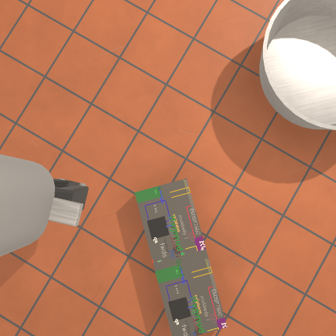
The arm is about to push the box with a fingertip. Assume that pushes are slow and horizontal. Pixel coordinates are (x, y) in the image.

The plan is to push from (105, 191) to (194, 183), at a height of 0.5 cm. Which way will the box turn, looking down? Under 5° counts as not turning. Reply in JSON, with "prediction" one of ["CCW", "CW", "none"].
{"prediction": "CW"}
